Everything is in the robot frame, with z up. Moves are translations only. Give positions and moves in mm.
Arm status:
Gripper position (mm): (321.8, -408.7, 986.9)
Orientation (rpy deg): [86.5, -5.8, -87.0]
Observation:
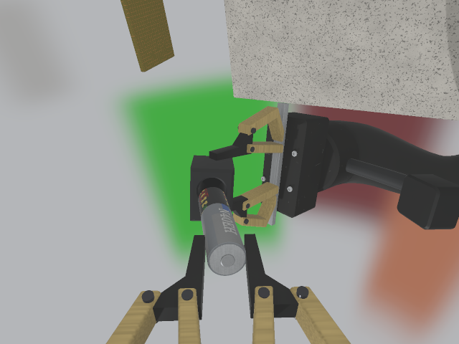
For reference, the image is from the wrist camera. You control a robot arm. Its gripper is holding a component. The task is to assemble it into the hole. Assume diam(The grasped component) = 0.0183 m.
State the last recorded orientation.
[86.5, -5.8, -87.0]

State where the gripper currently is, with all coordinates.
(321.8, -408.7, 986.9)
